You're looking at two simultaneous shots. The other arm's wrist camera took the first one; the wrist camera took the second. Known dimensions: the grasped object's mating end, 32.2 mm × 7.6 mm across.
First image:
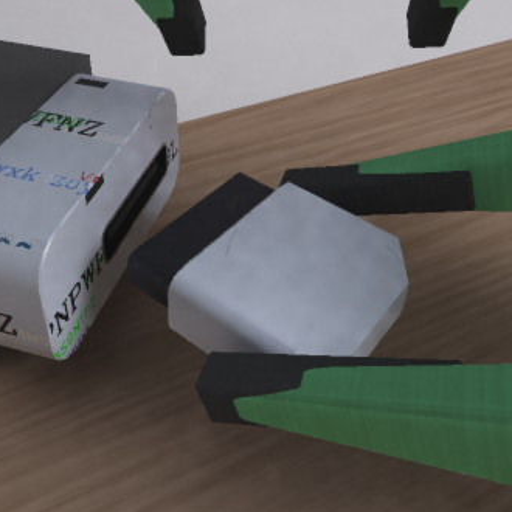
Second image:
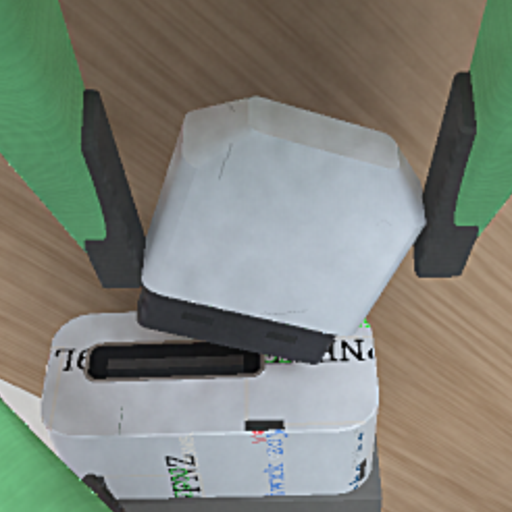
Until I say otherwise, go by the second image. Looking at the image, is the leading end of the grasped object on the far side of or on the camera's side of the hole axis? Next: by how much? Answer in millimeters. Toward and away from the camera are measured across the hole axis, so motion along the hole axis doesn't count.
8.9 mm to the camera's side
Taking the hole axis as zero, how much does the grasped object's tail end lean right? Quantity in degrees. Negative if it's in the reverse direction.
22
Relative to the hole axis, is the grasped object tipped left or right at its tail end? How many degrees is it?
22° right
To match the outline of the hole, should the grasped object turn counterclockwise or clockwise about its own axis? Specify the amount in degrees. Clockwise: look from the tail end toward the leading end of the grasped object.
0°
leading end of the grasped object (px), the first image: (189, 223)
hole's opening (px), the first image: (138, 198)
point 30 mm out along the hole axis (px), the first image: (272, 226)
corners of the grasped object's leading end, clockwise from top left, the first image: (125, 255), (242, 168), (240, 197), (128, 285)
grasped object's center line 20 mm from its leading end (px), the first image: (273, 273)
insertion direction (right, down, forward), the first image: [-0.97, -0.17, 0.19]
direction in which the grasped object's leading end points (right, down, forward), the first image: [-0.80, -0.39, 0.46]
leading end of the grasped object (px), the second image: (230, 330)
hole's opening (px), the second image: (174, 359)
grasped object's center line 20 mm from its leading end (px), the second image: (271, 245)
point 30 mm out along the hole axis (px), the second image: (151, 243)
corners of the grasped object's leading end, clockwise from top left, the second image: (138, 293), (318, 334), (321, 367), (134, 327)
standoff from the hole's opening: 16.2 mm
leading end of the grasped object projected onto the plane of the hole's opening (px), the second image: (236, 388)
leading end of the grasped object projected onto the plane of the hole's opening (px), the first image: (110, 207)
